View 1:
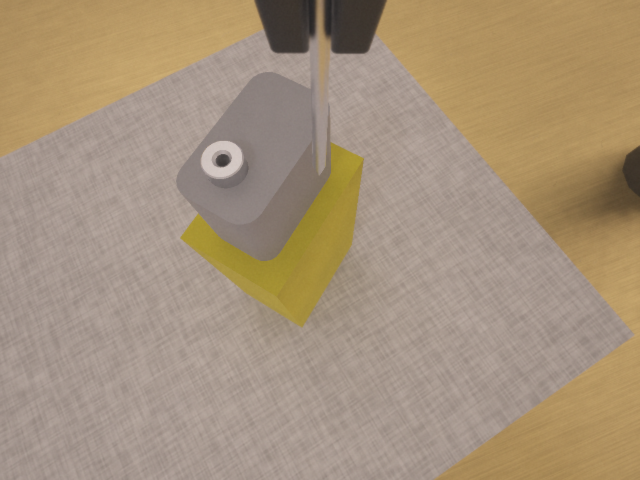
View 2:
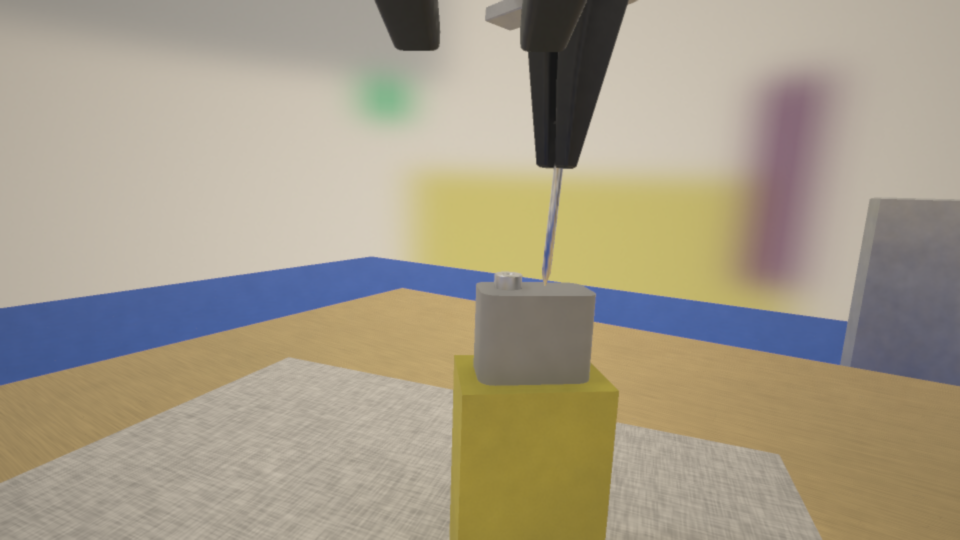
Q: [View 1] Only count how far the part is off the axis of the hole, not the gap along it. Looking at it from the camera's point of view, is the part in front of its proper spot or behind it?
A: front
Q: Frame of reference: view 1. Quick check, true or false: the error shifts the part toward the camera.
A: True
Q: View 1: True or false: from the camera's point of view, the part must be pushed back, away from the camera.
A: True
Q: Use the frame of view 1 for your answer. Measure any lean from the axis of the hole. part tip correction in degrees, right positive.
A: 2.9
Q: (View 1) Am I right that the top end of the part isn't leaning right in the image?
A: No
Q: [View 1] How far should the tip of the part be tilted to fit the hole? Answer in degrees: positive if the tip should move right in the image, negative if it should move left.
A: +2.9°
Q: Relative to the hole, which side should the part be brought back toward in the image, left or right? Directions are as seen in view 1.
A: Left
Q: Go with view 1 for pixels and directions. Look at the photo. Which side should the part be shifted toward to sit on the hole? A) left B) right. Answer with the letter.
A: A
